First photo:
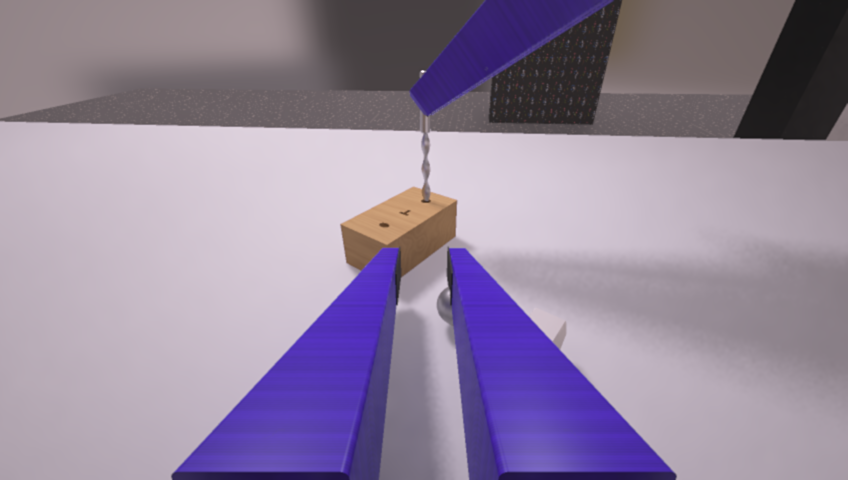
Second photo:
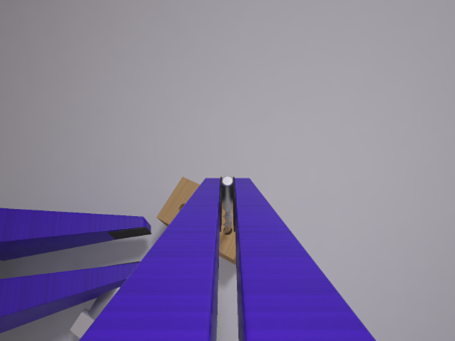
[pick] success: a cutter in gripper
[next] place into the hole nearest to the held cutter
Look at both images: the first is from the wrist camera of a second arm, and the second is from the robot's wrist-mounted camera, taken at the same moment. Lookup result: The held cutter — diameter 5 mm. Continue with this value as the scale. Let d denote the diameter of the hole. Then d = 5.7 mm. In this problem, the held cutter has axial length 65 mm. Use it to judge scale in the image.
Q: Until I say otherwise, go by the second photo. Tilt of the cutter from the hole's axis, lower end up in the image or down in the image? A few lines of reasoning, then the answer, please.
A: Lower end at [227, 230]
50 mm back along its center line: [227, 195]
If it were straight, that would be at [205, 198]
The difference has a component of 2.9 px up in the image
At about 2.0 px/mm, that's 2.9 / 2.0 = 1.4 mm
Its rear end leans asin(1.4 / 50) = 2° that way, so its lower end points down in the image
Answer: down

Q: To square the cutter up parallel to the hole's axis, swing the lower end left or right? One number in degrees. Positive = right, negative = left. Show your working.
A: Lower end at [227, 230]
50 mm back along its center line: [227, 195]
If it were straight, that would be at [205, 198]
The difference has a component of 21.2 px right
At about 2.11 px/mm, that's 21.2 / 2.11 = 10.0 mm
Its rear end leans asin(10.0 / 50) = 12° that way, so its lower end points left
Answer: 12
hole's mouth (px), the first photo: [425, 200]
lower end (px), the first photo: [426, 199]
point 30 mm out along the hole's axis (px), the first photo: [425, 147]
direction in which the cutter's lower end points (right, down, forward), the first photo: [0.01, 0.94, 0.35]
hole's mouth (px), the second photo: [227, 230]
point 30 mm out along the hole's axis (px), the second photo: [216, 213]
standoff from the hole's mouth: 0.6 mm
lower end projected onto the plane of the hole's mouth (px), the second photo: [227, 230]
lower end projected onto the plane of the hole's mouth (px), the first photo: [426, 200]
